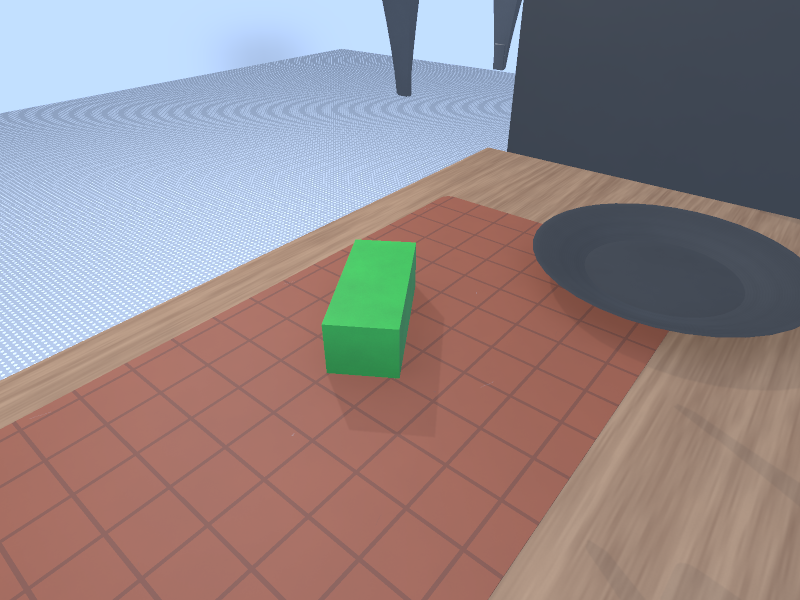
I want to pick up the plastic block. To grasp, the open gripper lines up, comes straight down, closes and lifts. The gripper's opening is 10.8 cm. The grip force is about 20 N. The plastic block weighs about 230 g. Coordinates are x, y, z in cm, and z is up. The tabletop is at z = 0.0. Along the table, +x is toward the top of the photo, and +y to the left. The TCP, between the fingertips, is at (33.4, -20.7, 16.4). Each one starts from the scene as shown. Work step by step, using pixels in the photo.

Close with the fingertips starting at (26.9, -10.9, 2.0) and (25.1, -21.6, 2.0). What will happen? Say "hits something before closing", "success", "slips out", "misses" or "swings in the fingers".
Open fingertips: (326, 299) and (467, 312)
Their height above the table: 2.0 cm
Way in: clear.
The fingers overlap it by 2.2 cm from their tips.
Width at the pads: 5.0 cm
Once gripped, the pads press on it head-on.
Weight: about 230 g
Center of mass: (375, 302), 0.1 cm horizontally from the middle of where it's gripped
The pads can hold that.
Answer: success

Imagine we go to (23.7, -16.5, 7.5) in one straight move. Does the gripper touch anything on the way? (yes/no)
Path of the gripper's tip: (455, 81) to (398, 256)
Height above the table: 16.4 cm to 7.5 cm
Nothing is in the way.
Answer: no

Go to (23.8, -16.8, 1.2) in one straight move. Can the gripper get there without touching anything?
Path of the gripper's tip: (455, 81) to (402, 331)
Height above the table: 16.4 cm to 1.2 cm
After 15.0 cm, a finger hits the plastic block at (362, 320).
Answer: No.

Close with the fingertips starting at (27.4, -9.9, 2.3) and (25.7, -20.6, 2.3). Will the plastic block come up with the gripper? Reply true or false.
Open fingertips: (313, 292) and (453, 304)
Their height above the table: 2.3 cm
Way in: clear.
The fingers overlap it by 1.9 cm from their tips.
Width at the pads: 5.0 cm
Once gripped, the pads press on it head-on.
Weight: about 230 g
Center of mass: (375, 302), 0.3 cm horizontally from the middle of where it's gripped
The pads can hold that.
Answer: true

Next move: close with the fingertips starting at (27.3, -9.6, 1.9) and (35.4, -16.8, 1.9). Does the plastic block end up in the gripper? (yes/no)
Open fingertips: (310, 296) and (402, 247)
Their height above the table: 1.9 cm
Way in: clear.
The fingers overlap it by 2.3 cm from their tips.
They meet a corner or a slope.
That's too steep for friction to hold.
Answer: no
